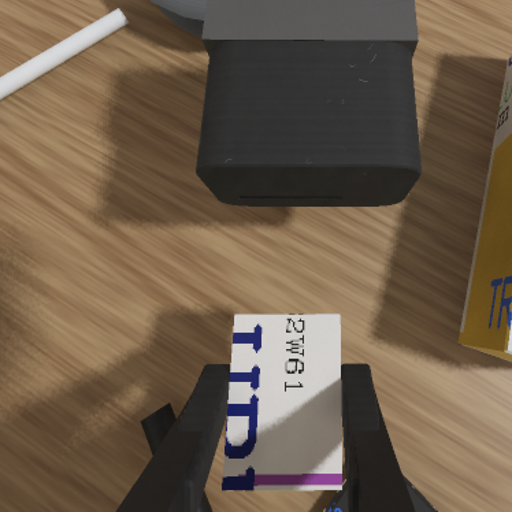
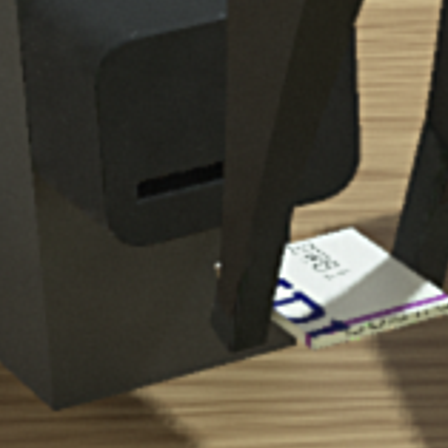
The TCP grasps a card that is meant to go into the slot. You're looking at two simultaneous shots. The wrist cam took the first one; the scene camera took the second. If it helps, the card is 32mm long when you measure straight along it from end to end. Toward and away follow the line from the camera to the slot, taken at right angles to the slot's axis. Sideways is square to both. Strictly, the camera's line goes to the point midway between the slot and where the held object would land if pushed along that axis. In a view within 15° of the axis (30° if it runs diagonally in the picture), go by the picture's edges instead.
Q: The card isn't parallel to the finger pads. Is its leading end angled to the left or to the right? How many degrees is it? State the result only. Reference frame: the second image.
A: 0°
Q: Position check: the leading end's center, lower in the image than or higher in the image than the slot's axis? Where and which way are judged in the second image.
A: Lower
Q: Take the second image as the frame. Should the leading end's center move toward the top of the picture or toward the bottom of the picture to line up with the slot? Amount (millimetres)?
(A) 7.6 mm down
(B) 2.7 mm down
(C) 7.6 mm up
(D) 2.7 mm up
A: D
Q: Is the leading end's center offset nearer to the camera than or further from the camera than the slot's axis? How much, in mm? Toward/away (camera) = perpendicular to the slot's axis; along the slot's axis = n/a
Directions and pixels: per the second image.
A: Further, 2.8 mm
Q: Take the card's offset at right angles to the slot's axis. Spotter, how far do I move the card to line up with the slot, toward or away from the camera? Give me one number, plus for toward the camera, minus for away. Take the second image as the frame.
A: +2.8 mm
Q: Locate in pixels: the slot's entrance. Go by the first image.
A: (290, 198)
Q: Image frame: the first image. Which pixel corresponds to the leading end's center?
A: (287, 313)
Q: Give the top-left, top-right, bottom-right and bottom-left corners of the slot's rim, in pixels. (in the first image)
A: (238, 196), (341, 196), (340, 199), (240, 199)
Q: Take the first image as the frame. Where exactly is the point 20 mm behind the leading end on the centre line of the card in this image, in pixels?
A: (284, 417)
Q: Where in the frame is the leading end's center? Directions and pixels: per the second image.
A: (284, 251)
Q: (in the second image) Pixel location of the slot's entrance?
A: (207, 175)
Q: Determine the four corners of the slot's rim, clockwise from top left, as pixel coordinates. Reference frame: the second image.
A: (137, 183), (275, 149), (276, 166), (139, 200)
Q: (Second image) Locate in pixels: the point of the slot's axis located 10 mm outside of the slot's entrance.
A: (236, 195)
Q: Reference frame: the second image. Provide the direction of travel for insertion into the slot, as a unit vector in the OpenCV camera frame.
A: [-0.50, -0.41, 0.76]
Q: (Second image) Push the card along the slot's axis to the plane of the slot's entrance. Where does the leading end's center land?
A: (209, 196)
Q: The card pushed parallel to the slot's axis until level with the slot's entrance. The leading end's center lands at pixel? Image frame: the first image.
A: (291, 201)
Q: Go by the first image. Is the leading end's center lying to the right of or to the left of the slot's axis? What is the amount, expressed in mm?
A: Right, 0.3 mm
